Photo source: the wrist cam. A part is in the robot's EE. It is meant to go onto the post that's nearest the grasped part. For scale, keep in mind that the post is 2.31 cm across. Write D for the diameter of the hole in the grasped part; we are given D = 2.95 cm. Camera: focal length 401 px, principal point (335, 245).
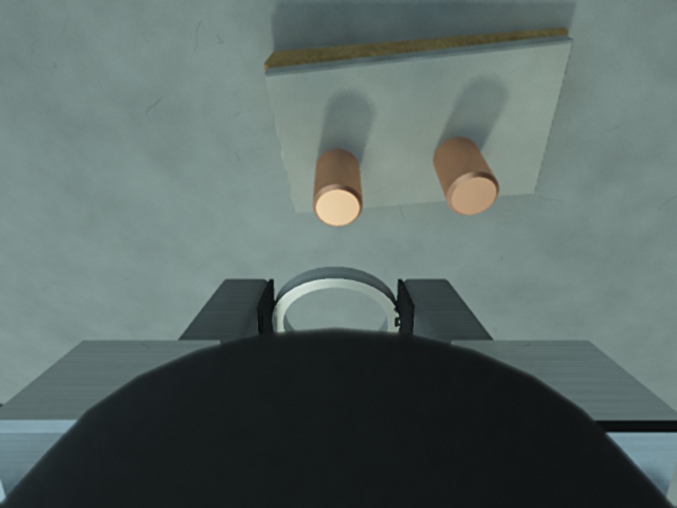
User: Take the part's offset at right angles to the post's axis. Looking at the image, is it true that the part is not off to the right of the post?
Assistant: Yes
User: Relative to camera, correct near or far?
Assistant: Far
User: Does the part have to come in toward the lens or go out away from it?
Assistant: out
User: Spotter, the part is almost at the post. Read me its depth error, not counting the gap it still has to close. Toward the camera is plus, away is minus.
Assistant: +15.2 mm
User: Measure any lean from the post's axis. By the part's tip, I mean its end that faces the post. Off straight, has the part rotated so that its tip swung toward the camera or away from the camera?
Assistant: Away from the camera
